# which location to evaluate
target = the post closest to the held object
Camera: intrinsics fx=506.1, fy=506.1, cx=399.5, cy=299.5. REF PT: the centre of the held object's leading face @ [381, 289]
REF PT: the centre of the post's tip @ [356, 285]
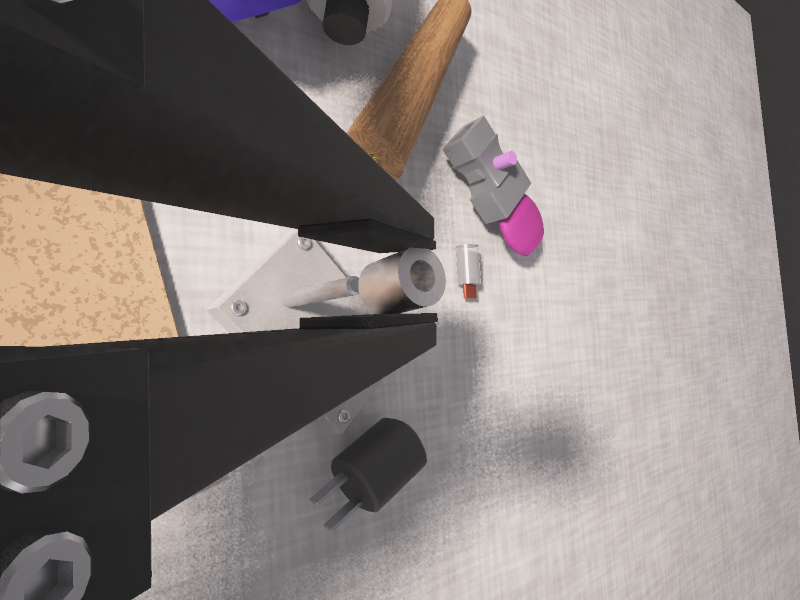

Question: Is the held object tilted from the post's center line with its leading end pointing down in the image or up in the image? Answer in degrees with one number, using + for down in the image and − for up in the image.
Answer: 4
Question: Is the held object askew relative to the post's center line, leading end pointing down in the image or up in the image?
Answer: Down
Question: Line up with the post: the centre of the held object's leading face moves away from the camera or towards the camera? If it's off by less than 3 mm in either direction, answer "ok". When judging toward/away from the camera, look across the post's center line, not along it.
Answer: ok
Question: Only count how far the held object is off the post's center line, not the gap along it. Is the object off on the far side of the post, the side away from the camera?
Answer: No
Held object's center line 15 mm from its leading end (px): [413, 278]
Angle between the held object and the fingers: 61 deg
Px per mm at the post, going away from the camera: 2.7
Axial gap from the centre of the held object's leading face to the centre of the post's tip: 14 mm
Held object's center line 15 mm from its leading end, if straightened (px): [413, 283]
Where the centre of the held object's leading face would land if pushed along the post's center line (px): [356, 293]
